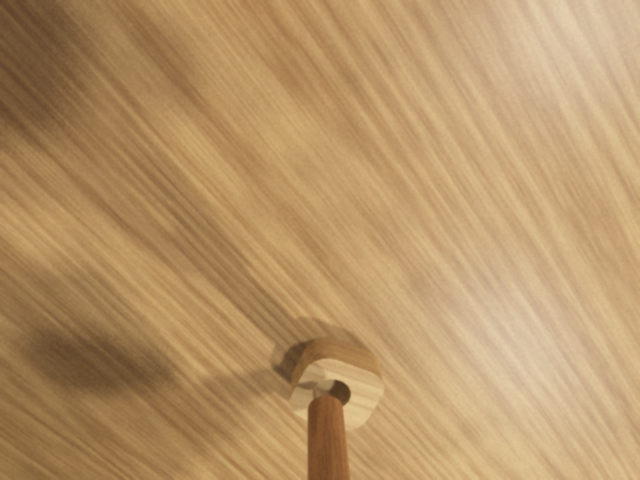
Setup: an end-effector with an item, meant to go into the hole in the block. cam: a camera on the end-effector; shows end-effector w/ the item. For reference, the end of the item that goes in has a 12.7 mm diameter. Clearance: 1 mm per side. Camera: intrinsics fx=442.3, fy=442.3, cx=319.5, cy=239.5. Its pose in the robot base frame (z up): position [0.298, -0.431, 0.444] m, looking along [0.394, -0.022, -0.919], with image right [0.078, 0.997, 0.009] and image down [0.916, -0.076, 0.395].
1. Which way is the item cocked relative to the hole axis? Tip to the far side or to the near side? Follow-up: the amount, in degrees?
far side, 2 degrees
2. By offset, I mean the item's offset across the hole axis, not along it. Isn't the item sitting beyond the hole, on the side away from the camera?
No
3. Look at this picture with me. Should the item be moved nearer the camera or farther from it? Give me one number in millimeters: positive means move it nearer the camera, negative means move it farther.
-2 mm
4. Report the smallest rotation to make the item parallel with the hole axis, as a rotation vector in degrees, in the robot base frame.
[1, 2, 0]
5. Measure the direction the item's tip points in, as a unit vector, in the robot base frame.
[0.04, -0.02, -1.00]
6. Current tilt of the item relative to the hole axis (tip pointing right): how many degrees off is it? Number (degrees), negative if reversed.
-1
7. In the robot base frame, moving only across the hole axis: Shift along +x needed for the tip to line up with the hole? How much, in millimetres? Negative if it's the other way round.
2
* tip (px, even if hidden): (325, 408)
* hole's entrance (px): (331, 394)
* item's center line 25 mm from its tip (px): (328, 467)
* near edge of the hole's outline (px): (331, 379)
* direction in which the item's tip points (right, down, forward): [-0.02, -0.36, 0.93]
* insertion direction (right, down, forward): [-0.01, -0.39, 0.92]
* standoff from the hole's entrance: 9 mm
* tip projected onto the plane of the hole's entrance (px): (324, 391)
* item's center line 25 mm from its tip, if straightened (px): (327, 469)
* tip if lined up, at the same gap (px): (332, 412)
